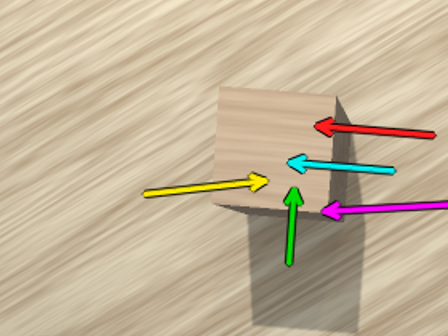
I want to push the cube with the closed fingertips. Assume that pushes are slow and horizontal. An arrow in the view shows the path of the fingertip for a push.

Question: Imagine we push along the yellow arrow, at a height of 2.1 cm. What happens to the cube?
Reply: It slides, and turns counterclockwise by about 25° (seen from above).
